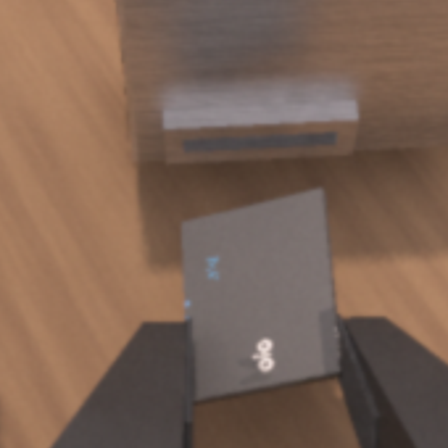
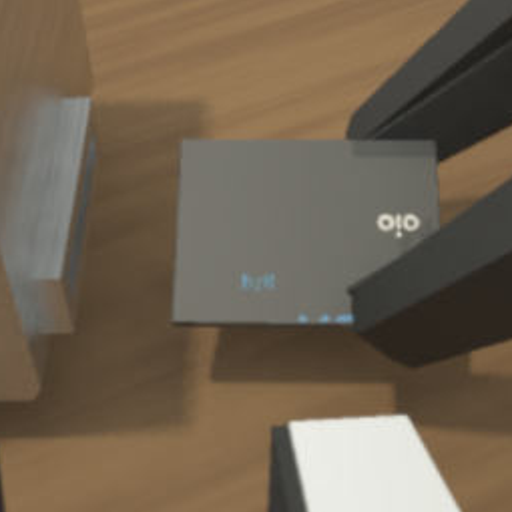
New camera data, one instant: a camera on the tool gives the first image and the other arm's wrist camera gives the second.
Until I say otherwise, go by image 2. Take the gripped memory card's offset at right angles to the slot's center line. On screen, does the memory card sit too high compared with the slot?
No

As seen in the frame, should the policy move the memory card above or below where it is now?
Above

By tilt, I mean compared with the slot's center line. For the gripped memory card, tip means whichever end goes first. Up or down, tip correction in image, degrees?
Down 2°

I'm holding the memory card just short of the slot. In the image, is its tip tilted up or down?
Up

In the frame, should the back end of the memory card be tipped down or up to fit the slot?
up
